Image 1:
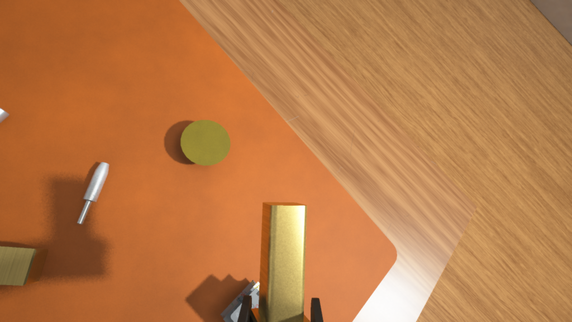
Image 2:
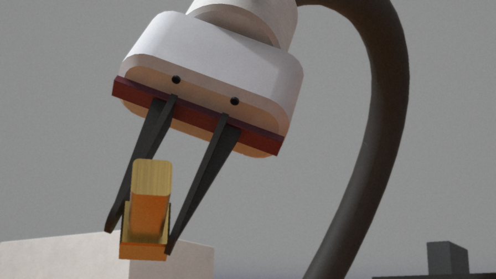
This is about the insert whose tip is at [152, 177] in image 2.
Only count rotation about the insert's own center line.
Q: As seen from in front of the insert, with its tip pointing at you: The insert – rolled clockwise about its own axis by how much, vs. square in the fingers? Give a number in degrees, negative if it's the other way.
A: -18
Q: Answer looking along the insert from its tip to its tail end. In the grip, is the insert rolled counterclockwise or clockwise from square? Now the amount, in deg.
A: 18° counterclockwise
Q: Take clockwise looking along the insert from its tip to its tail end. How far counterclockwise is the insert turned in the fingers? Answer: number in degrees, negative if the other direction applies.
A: 18
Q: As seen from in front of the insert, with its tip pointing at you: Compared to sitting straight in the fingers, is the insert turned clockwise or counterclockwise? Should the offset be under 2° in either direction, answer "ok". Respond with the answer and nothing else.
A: Counterclockwise
